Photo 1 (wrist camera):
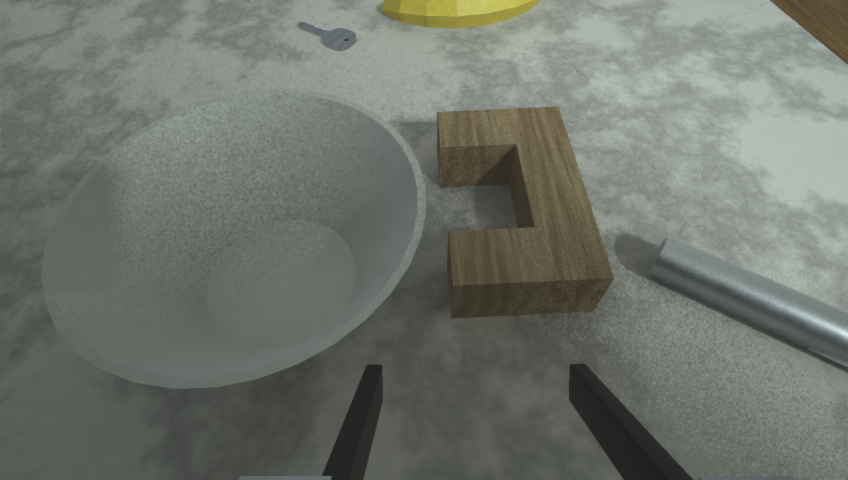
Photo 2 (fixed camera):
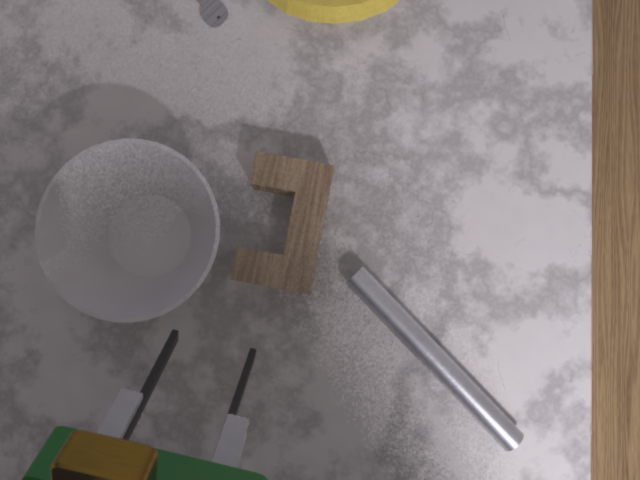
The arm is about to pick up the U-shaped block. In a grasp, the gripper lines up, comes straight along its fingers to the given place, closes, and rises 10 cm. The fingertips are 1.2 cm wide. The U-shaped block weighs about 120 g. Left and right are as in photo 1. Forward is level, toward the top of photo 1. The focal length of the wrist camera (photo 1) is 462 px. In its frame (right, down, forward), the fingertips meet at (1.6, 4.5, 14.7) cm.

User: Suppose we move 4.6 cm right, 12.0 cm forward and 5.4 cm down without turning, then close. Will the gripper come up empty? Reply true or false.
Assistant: false

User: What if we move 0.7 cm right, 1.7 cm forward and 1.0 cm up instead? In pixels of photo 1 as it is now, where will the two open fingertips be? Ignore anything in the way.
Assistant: (404, 320) and (588, 319)
